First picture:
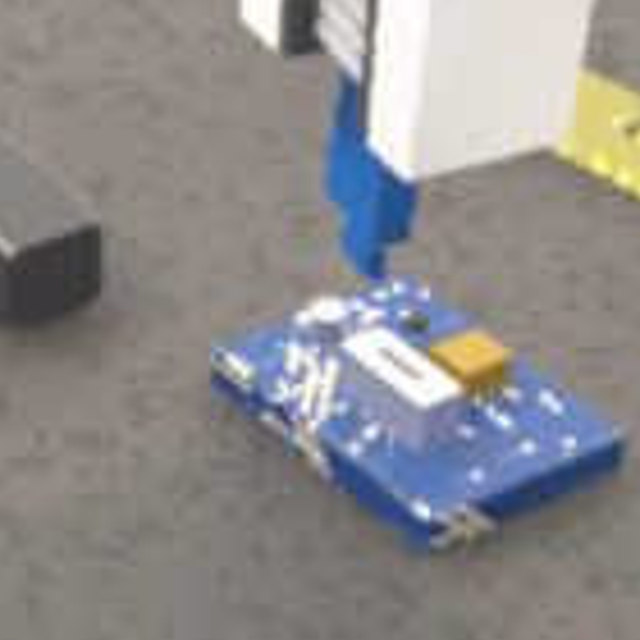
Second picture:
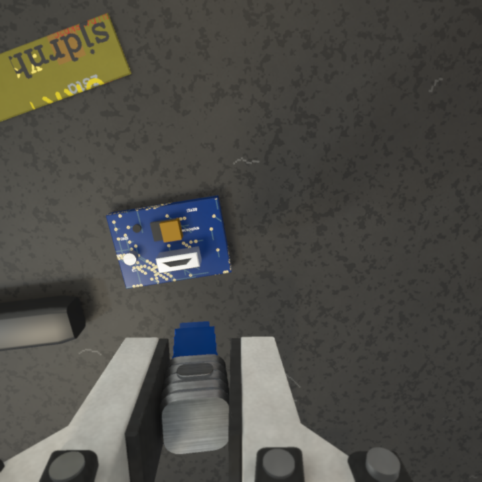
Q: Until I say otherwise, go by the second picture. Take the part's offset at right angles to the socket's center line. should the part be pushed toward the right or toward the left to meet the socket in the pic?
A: toward the left
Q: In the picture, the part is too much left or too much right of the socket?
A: Too much right
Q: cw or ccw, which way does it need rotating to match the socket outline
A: ccw
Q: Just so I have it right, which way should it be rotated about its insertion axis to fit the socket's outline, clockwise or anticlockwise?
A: Anticlockwise
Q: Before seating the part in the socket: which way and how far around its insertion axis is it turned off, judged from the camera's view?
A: clockwise 9°
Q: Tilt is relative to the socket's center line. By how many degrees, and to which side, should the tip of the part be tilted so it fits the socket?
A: 6° to the right
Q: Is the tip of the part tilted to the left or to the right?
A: The tip is tilted to the left.
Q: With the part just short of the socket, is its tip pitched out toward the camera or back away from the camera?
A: Back away from the camera
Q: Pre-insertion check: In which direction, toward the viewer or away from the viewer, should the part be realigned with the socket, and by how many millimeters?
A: Toward the viewer, 9 mm
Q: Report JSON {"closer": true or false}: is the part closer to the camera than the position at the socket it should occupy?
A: {"closer": false}
